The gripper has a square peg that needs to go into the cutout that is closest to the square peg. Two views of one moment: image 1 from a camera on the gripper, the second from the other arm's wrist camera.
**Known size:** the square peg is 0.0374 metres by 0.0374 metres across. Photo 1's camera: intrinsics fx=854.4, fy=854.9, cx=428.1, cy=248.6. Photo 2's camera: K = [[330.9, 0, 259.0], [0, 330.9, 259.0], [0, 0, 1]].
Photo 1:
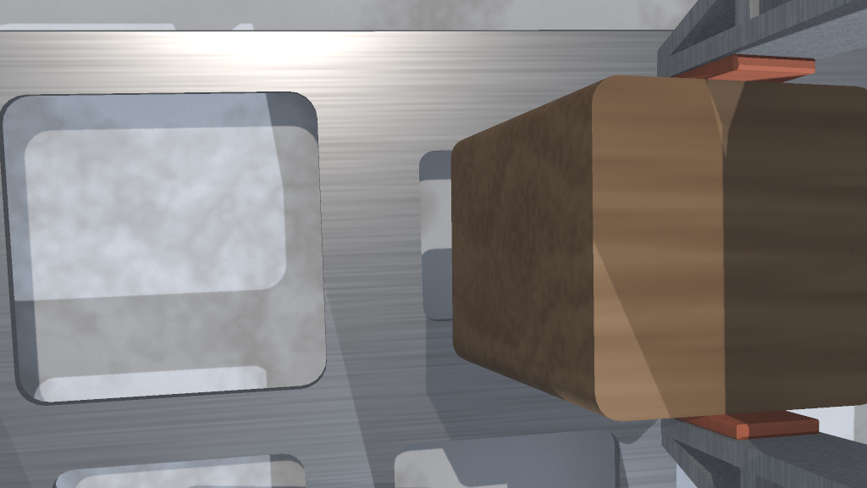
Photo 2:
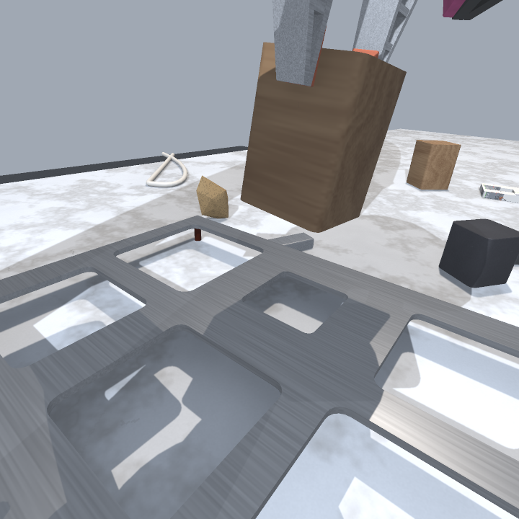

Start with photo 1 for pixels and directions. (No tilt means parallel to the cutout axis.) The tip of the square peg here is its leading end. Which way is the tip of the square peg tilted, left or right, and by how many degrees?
Left, 6 degrees
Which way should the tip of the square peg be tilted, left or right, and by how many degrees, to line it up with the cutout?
Right, 6 degrees
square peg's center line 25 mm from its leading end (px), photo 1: x=625, y=248
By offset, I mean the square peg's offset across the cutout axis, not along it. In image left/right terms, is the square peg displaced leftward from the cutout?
Yes
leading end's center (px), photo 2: x=301, y=207
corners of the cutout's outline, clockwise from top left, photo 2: x=238, y=299, x=285, y=269, x=350, y=295, x=310, y=335
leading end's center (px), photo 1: x=555, y=248
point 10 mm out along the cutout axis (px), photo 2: x=297, y=279
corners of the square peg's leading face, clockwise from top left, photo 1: x=450, y=137, x=651, y=142, x=654, y=352, x=452, y=362
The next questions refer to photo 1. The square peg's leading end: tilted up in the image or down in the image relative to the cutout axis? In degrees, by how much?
4° down
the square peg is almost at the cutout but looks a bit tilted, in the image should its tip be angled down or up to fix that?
its tip should be angled up.
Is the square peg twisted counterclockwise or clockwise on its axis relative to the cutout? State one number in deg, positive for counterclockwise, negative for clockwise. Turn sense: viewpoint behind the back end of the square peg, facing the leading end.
-2
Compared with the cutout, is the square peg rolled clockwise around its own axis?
yes
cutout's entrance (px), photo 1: x=504, y=234
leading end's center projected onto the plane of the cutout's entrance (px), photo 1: x=496, y=234
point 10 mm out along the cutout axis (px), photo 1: x=516, y=236
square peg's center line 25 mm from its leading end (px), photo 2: x=316, y=144
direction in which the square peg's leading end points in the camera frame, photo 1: [-0.26, 0.00, 0.97]
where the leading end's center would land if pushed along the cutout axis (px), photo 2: x=292, y=296
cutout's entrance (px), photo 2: x=295, y=297
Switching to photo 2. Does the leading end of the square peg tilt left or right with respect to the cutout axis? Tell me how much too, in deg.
7° left
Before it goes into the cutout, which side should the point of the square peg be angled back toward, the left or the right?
It should be angled back toward the right.
